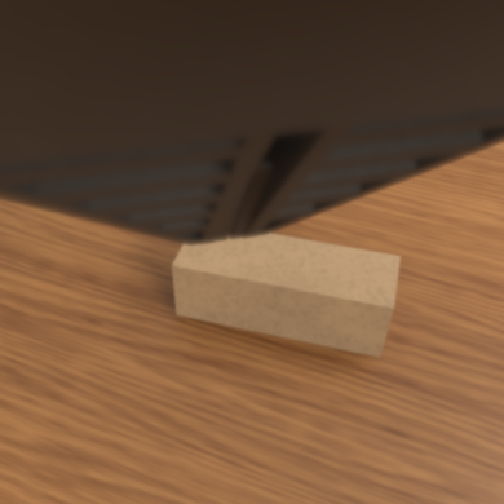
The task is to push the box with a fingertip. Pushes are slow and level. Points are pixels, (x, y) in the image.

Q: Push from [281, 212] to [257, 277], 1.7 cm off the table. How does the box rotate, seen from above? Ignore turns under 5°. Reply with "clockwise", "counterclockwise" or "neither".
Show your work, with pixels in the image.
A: In the image, it goes mostly down.
The center of mass is at [284, 286]. Projected to the push's height, it's at [285, 282].
The push's line passes left of the center of mass.
Pushing down, left of the center of mass, turns it counterclockwise.
Answer: counterclockwise
